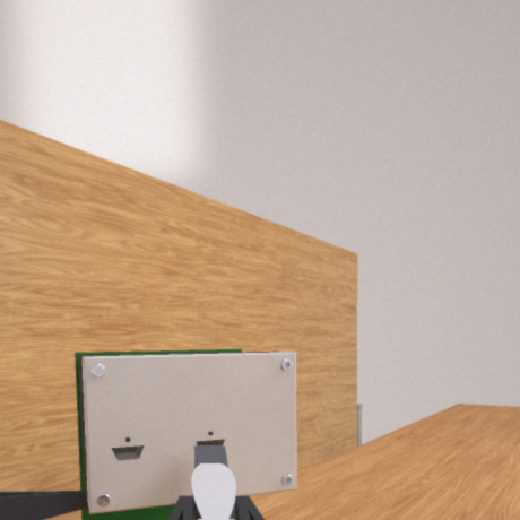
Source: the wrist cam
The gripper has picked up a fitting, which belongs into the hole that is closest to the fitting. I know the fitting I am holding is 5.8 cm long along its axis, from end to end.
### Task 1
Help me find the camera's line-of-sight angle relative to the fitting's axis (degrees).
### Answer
28 degrees
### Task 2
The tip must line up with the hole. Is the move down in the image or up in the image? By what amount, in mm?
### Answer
Down, 3.9 mm
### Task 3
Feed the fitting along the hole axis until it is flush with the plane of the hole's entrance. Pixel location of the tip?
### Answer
x=192, y=438
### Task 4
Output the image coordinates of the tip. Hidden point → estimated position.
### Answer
x=209, y=449
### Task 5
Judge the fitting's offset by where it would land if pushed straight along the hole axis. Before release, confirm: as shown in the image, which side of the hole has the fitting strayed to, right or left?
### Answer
Left
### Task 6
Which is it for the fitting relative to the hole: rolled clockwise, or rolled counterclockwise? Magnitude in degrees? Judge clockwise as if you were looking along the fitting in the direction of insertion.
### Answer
0 degrees
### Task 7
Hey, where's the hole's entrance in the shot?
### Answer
x=210, y=446
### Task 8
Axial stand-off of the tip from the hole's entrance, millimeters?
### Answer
23.4 mm
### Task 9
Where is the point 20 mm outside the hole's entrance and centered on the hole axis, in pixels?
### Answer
x=227, y=457
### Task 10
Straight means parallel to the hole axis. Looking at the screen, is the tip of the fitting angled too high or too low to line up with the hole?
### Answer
Too high
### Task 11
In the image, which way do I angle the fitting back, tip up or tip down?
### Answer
Tip down
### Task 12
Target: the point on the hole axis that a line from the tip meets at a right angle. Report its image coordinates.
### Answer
x=230, y=459
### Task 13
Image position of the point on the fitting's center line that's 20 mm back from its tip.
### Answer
x=211, y=480
